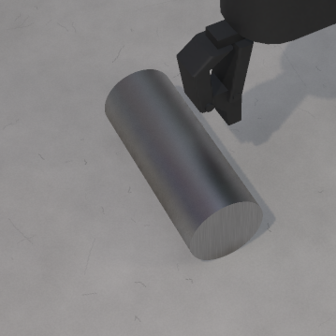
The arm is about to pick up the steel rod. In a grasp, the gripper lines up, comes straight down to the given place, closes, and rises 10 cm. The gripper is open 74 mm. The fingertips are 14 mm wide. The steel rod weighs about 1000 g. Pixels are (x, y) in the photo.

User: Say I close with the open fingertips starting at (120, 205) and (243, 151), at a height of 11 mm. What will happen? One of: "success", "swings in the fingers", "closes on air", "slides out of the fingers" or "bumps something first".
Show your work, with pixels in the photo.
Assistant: Way in: clear.
The fingers overlap it by 29 mm from their tips.
Width at the pads: 40 mm
Once gripped, the pads press on it head-on.
Weight: about 1000 g
Center of mass: (179, 160), 4 mm horizontally from the middle of where it's gripped
The pads can hold that.
Answer: success
